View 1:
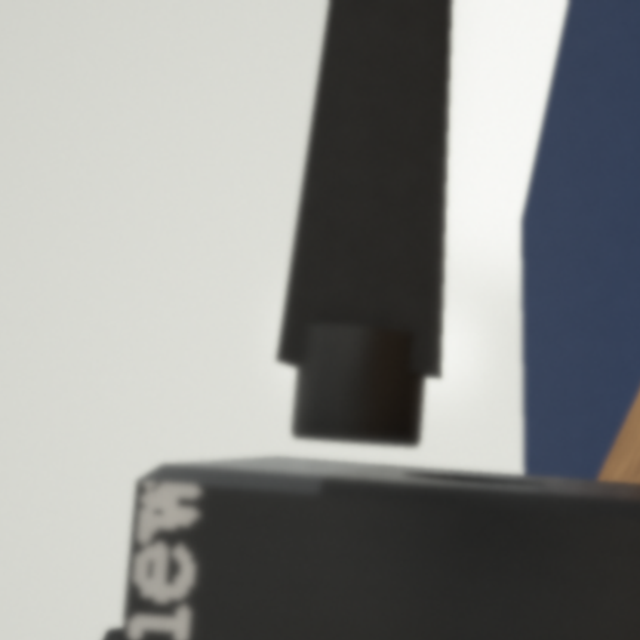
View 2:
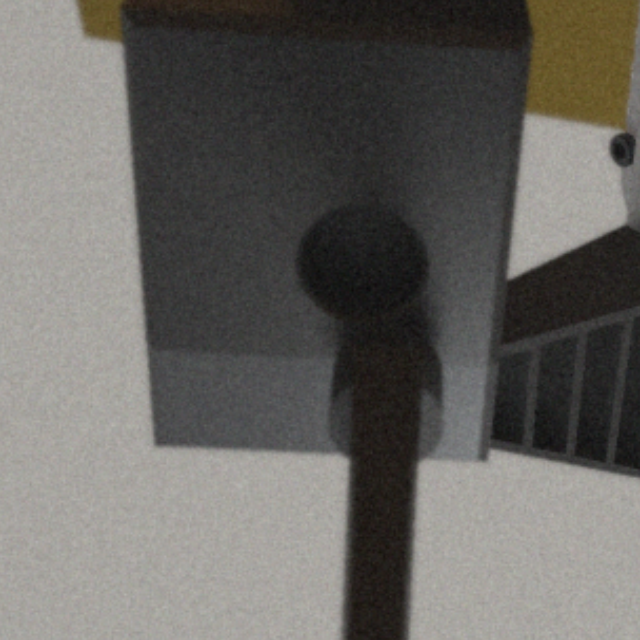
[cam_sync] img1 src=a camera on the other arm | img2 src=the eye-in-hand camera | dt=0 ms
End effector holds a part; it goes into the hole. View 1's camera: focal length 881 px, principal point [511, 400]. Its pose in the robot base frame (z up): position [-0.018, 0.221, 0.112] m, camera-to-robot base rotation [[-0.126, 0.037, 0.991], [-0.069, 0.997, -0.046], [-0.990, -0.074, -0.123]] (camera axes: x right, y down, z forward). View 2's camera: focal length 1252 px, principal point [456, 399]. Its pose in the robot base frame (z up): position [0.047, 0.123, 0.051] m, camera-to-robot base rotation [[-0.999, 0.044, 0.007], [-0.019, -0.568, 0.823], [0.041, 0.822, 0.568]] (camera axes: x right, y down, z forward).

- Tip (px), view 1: [356, 442]
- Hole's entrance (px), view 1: [475, 479]
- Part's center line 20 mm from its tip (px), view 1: [376, 198]
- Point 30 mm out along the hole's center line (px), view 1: [503, 128]
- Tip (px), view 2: [388, 370]
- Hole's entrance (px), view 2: [362, 265]
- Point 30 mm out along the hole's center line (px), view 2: [344, 462]
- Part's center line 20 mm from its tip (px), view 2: [381, 503]
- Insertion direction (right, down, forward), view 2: [-0.02, -0.56, 0.83]
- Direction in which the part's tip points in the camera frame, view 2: [-0.02, -0.56, 0.83]
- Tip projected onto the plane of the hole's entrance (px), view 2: [388, 357]
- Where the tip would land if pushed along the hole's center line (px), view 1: [353, 471]
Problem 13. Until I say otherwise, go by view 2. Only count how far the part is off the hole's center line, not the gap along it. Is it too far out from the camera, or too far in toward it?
Too far out from the camera, 9.7 mm.
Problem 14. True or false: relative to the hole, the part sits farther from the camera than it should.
True
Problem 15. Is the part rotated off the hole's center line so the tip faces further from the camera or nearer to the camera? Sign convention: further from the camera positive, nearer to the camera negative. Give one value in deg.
0.0
